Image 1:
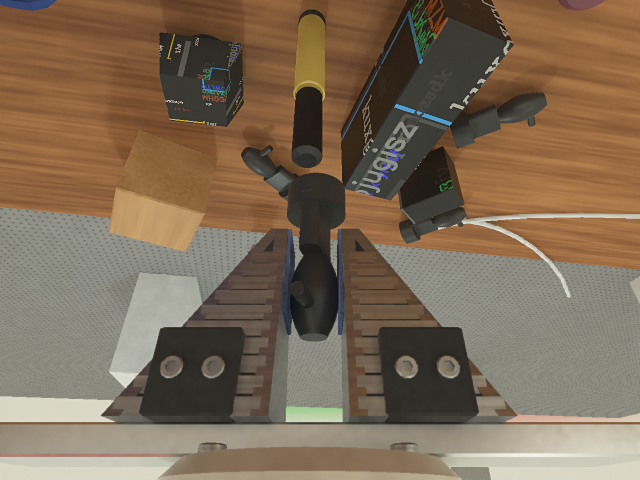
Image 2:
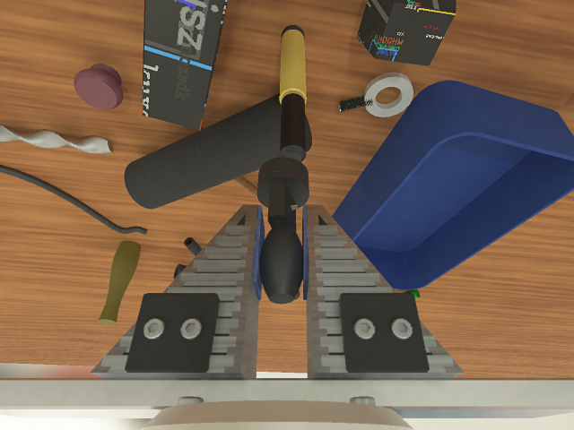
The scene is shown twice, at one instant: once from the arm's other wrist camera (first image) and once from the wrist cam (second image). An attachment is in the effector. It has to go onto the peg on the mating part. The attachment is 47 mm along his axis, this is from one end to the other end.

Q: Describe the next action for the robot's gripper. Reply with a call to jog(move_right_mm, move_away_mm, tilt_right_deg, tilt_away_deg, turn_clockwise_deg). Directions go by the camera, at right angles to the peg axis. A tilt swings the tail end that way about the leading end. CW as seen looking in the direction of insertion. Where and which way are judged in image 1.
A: jog(-3.6, -2.4, 0, -3, 0)

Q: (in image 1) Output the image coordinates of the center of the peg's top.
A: (306, 160)

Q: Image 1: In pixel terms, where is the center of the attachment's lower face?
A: (316, 190)

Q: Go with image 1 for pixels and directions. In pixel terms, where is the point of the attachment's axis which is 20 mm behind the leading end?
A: (315, 244)

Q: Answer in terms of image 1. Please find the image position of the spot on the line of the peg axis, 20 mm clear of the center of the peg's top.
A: (304, 208)

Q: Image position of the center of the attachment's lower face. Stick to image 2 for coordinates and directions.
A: (283, 174)

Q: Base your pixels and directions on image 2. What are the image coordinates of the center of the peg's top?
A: (293, 158)

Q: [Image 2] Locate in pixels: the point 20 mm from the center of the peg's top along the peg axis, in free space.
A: (293, 199)

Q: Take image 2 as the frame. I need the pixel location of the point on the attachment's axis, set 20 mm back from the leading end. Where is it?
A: (282, 219)

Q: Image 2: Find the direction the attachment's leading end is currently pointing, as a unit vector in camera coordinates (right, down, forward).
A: [0.00, -0.79, 0.61]

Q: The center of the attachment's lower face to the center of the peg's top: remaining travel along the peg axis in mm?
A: 10.7 mm

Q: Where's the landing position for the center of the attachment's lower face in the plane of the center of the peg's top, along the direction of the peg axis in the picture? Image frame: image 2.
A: (283, 153)

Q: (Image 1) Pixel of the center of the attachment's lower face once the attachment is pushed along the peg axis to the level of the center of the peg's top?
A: (317, 166)

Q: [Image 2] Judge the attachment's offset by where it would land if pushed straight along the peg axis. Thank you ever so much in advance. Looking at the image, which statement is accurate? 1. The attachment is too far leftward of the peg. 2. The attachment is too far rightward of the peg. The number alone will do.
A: 1
